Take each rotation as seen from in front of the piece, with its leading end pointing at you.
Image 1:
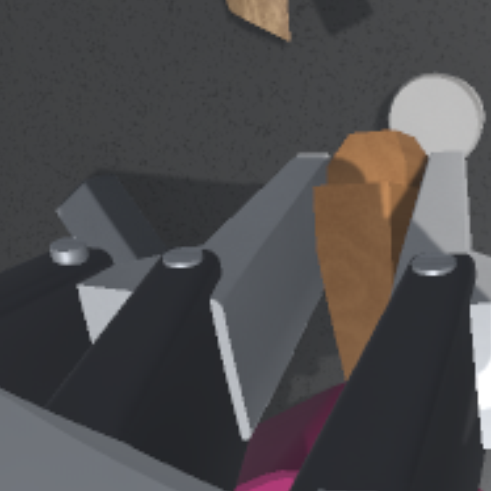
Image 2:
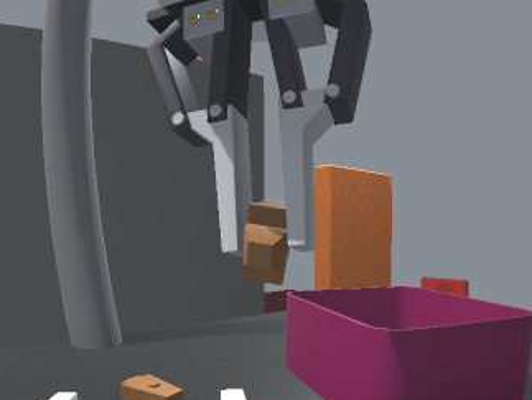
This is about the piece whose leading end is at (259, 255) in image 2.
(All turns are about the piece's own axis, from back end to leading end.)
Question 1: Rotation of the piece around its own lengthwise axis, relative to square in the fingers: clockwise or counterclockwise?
Clockwise
